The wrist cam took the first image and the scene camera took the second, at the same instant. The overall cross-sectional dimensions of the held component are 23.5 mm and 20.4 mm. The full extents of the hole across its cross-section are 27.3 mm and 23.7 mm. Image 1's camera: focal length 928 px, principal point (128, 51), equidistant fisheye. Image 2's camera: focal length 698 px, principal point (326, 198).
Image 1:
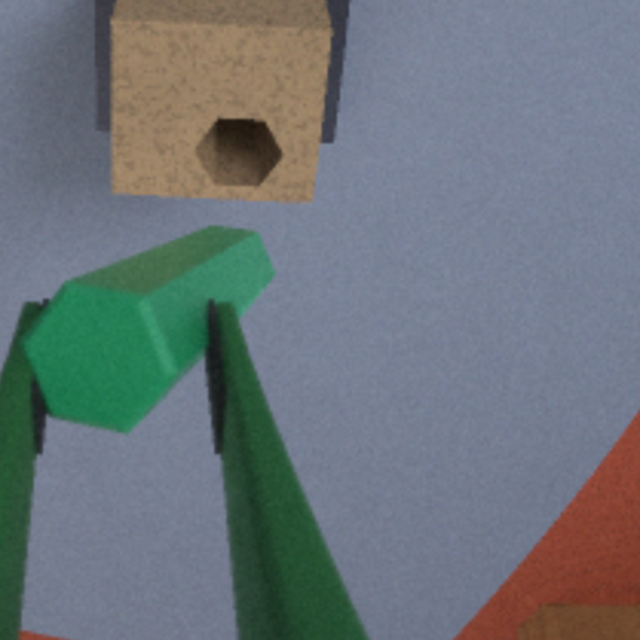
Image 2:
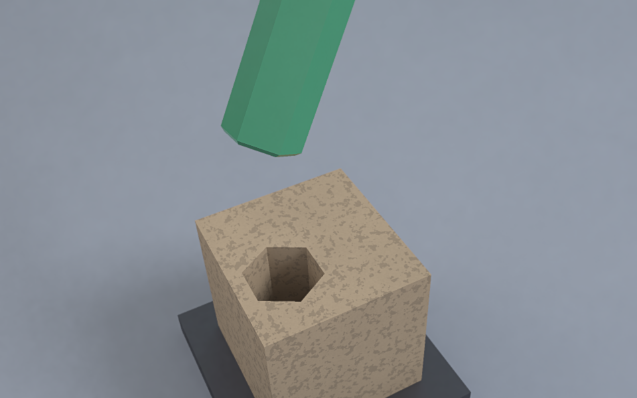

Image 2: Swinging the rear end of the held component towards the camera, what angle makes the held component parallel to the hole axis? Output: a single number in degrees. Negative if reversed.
22
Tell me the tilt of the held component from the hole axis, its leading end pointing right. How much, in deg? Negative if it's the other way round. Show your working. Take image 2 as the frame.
Leading end at (260, 143)
30 mm back along its center line: (294, 39)
If it were straight, that would be at (247, 47)
The difference has a component of 48.5 px right
At about 3.89 px/mm, that's 48.5 / 3.89 = 12.5 mm
Its rear end leans asin(12.5 / 30) = 25° that way, so its leading end points left
=> -25
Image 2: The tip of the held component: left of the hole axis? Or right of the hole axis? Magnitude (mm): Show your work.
Leading end at (260, 143), hole at (283, 273)
Gap along the axis ≈ 53.0 mm
Pushed straight in, it lands at (276, 271)
Its miss has a component of 6.6 px left
Scale that way ≈ 3.06 px/mm
Offset = 6.6 / 3.06 = 2.2 mm
=> left, 2.2 mm
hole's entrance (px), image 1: (238, 153)
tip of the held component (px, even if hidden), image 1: (230, 267)
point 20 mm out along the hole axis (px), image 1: (238, 190)
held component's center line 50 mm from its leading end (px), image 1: (188, 296)
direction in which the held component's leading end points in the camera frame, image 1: [0.28, 0.11, 0.96]
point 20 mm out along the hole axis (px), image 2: (277, 229)
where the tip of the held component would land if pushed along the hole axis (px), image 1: (233, 157)
